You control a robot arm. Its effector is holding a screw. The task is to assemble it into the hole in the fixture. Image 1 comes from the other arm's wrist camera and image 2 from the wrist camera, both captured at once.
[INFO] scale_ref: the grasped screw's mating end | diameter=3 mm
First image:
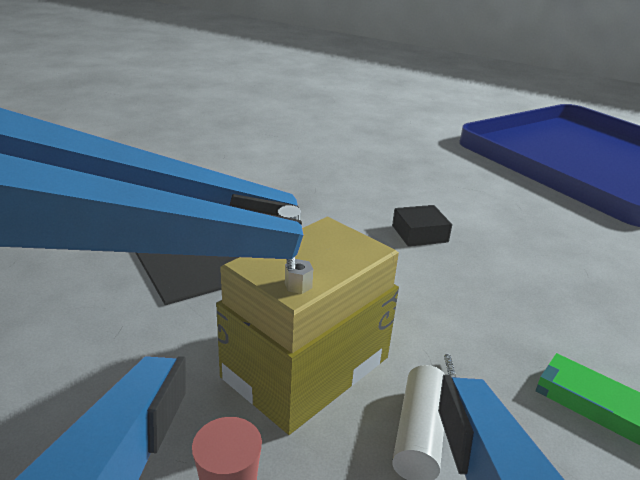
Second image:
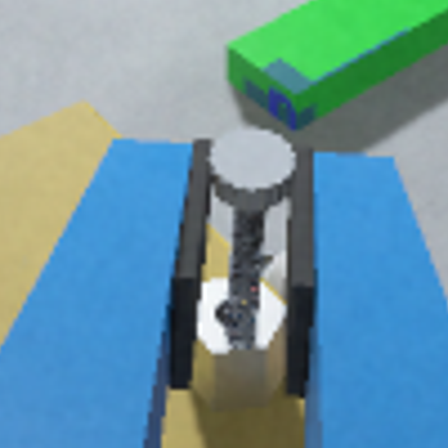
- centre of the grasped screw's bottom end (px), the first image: (290, 267)
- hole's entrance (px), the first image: (299, 266)
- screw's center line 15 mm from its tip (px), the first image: (289, 230)
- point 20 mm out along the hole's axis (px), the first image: (301, 214)
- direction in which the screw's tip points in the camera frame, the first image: [-0.01, 0.82, 0.57]
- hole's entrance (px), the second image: (235, 313)
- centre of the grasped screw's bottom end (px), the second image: (240, 336)
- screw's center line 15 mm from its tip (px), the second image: (248, 218)
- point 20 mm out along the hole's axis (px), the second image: (231, 145)
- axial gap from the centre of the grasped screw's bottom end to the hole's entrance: 0 mm
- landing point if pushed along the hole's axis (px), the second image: (240, 338)
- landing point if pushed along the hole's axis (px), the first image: (290, 268)
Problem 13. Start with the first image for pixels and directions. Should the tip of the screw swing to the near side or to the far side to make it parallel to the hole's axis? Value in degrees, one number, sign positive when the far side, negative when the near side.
-4
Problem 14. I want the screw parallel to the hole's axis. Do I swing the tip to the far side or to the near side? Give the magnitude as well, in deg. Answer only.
4 degrees to the near side
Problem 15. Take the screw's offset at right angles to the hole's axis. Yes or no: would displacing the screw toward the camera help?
No
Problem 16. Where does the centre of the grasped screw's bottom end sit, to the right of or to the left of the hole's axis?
left
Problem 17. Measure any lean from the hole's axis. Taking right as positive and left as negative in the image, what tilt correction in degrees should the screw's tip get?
-3°
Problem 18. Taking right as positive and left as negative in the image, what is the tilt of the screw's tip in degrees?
3°
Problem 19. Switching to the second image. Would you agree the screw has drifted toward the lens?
Yes
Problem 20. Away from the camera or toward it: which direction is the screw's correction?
Away from the camera.
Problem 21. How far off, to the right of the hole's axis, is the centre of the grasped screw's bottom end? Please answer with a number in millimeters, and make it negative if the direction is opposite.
0
